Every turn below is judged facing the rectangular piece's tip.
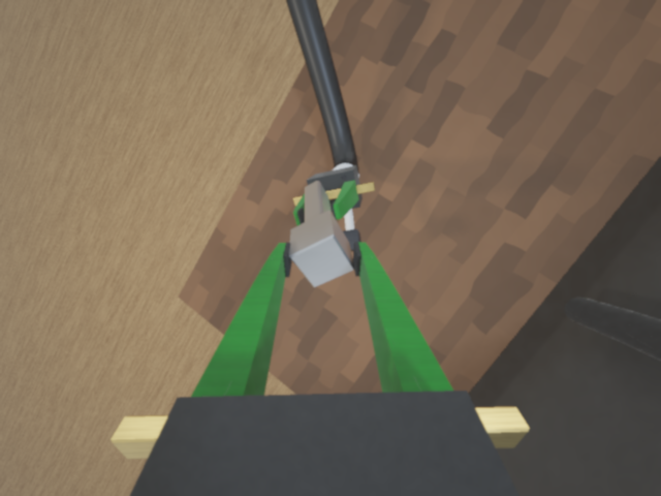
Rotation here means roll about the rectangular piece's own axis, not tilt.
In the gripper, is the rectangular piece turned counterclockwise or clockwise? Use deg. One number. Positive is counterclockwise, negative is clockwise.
-28.3
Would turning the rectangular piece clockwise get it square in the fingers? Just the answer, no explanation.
No
